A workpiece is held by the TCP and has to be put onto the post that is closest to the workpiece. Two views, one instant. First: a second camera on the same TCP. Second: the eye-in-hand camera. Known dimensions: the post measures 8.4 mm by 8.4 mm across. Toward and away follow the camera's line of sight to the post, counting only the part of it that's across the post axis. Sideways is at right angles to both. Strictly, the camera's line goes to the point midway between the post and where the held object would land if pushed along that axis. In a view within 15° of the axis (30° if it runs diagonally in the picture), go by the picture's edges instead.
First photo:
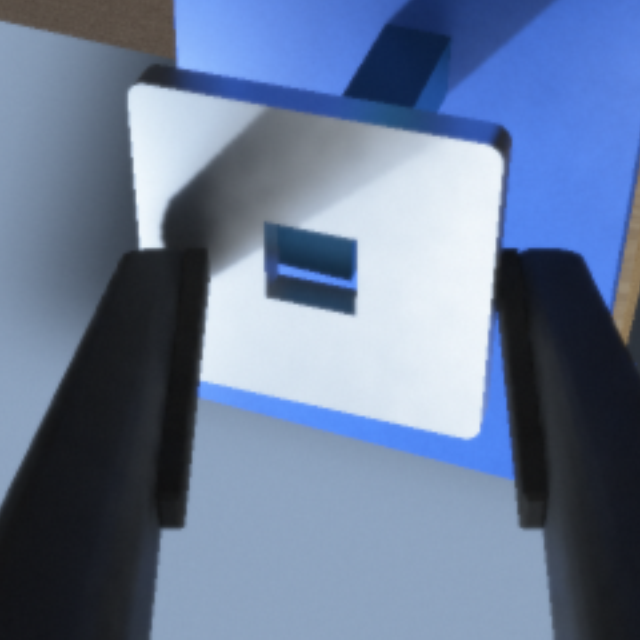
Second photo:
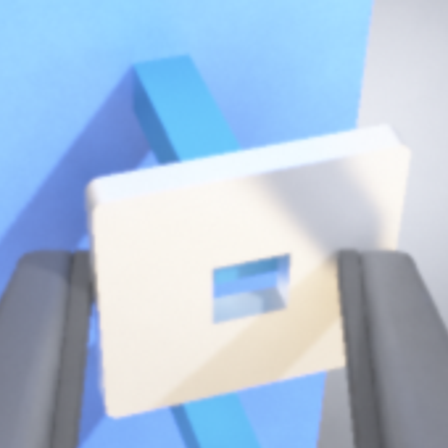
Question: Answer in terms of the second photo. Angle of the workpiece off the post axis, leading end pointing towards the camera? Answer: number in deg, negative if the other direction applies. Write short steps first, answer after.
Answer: If it were straight, the workpiece would be seen about 47° from end-on
It's seen about 48° from end-on
Its rear end leans 48 - 47 = 1° farther from the camera, so its leading end points closer to the camera
=> 1

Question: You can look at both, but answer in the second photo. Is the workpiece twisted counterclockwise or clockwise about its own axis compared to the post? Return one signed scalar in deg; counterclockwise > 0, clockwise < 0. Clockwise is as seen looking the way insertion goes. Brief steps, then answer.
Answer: Across its leading end, its midline runs from (92, 296) to (381, 236)
Matched to the post, that would run from (91, 293) to (381, 239)
So it's rolled about 2° counterclockwise
=> 2

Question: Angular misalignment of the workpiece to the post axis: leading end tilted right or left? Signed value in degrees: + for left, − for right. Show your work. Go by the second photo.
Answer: Leading end at (240, 265)
10 mm back along its center line: (266, 323)
If it were straight, that would be at (268, 321)
The difference has a component of 2.7 px left
At about 8.46 px/mm, that's 2.7 / 8.46 = 0.3 mm
Its rear end leans asin(0.3 / 10) = 2° that way, so its leading end points right
=> -2
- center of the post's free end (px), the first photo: (314, 242)
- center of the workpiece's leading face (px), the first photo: (322, 245)
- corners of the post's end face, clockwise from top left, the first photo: (276, 201), (353, 219), (351, 281), (276, 263)
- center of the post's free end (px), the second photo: (247, 253)
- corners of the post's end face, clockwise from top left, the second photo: (216, 234), (281, 221), (277, 271), (214, 284)
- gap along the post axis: 1.1 mm
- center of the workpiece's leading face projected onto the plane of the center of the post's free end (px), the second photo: (237, 259)
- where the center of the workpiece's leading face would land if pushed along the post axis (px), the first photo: (326, 239)
